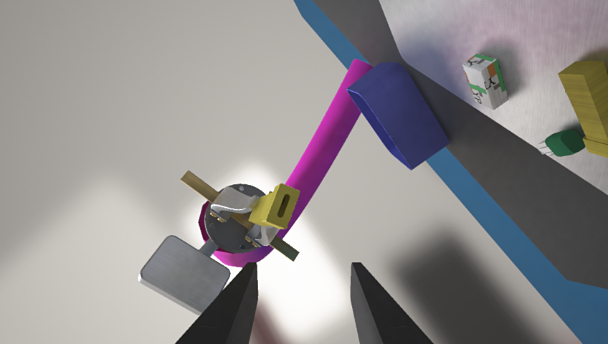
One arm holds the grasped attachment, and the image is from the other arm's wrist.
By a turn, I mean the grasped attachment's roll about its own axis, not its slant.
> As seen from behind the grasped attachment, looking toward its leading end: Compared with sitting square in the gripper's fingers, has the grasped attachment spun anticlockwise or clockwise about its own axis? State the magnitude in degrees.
14° clockwise
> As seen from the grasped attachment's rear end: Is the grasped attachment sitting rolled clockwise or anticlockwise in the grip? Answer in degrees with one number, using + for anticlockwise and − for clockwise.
-14
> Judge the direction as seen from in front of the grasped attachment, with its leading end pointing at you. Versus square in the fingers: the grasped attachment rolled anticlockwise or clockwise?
anticlockwise
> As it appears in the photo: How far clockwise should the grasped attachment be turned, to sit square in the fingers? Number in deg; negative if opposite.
14
